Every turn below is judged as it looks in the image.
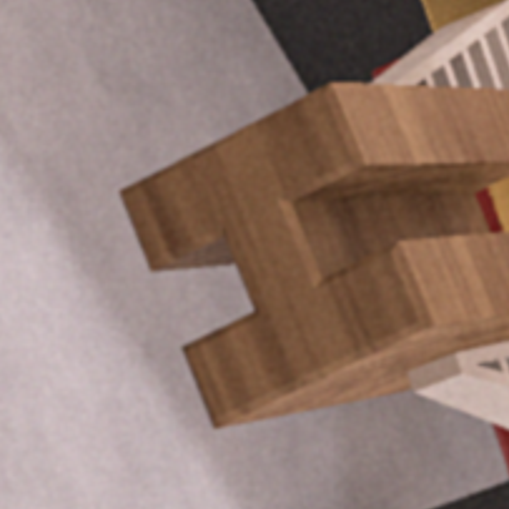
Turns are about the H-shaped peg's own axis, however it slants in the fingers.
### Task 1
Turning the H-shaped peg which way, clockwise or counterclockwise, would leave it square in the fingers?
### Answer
clockwise
